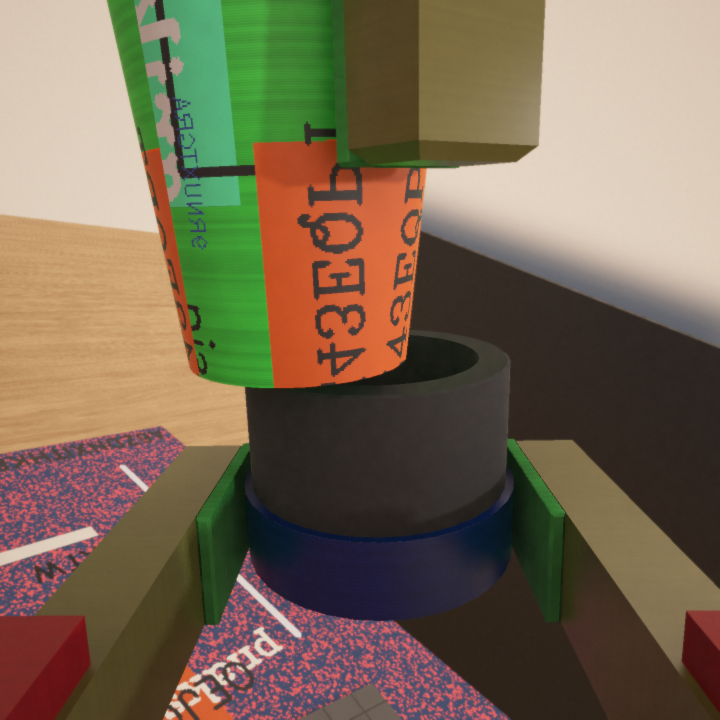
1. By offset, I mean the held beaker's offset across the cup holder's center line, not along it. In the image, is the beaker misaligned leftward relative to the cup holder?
Yes
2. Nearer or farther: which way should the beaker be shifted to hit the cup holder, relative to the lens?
Farther
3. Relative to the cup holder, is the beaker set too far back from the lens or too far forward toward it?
Too far forward toward the lens, 13.2 mm.
